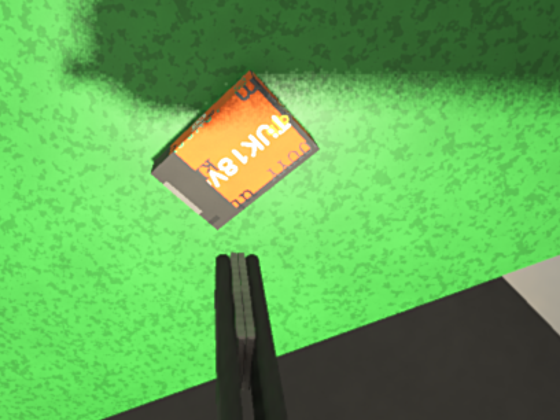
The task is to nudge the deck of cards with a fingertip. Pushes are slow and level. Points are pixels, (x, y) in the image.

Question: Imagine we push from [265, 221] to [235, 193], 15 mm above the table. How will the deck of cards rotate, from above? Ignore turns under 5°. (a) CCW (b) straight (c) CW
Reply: c
